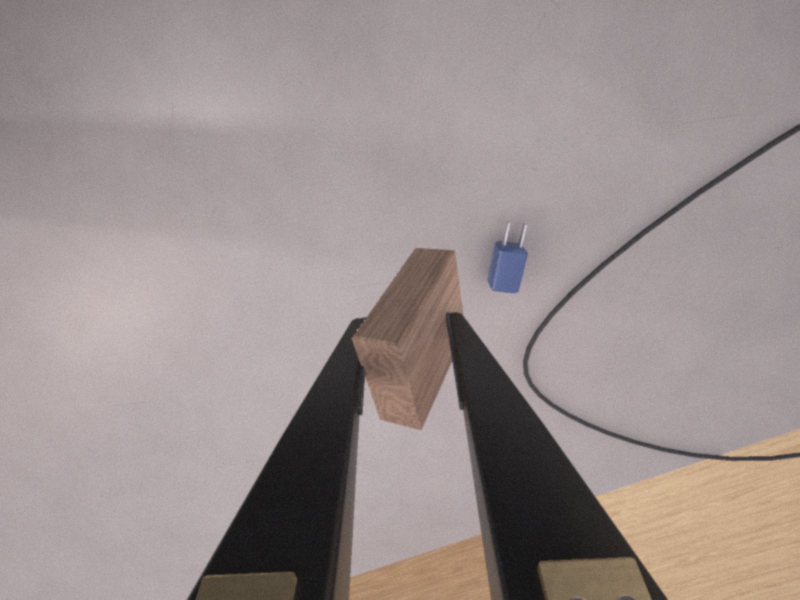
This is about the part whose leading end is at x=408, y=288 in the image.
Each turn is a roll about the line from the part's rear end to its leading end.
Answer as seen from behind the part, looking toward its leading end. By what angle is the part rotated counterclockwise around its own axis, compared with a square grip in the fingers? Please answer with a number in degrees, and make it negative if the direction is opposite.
25
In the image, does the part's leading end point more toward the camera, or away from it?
toward
